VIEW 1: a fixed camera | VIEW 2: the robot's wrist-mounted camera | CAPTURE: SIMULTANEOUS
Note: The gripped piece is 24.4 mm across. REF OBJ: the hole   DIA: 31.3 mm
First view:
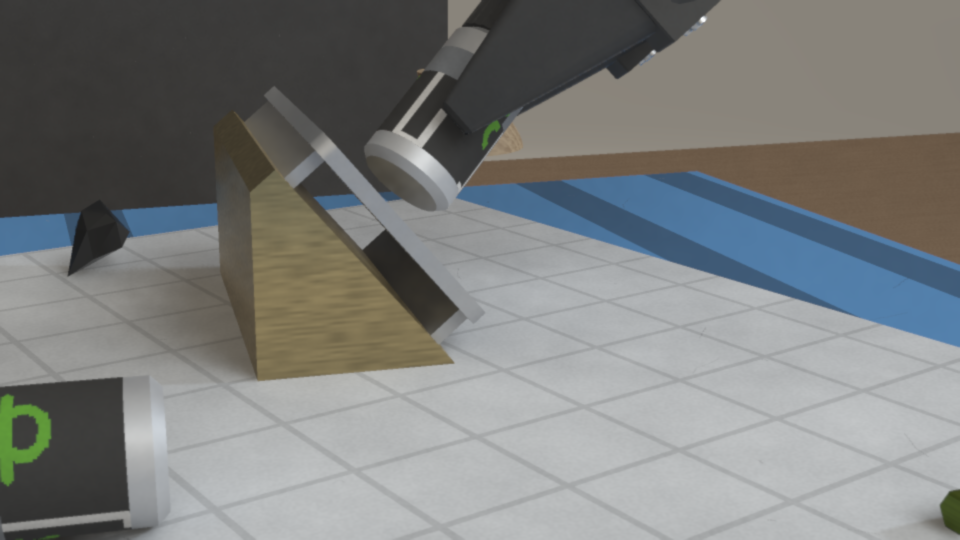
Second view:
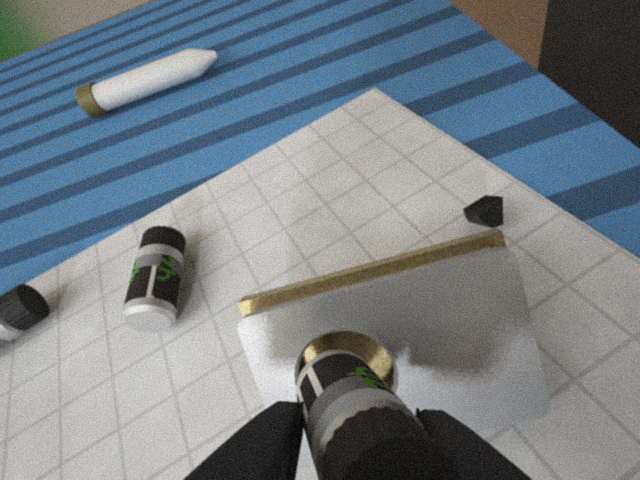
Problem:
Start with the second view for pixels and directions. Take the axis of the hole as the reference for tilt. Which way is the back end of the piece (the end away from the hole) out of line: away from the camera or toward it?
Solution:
Toward it
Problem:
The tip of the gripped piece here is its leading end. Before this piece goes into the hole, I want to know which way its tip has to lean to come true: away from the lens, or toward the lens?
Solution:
Toward the lens
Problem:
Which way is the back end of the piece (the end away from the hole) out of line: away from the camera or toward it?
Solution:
Toward it
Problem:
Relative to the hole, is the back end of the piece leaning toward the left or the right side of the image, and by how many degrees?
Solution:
Toward the right side, 13.9 degrees
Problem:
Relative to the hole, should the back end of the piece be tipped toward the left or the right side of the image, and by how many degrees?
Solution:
Toward the left side, 13.9 degrees
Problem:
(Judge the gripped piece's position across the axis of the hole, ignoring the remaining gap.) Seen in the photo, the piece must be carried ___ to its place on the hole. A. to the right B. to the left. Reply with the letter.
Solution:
A
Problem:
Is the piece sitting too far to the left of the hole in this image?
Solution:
Yes
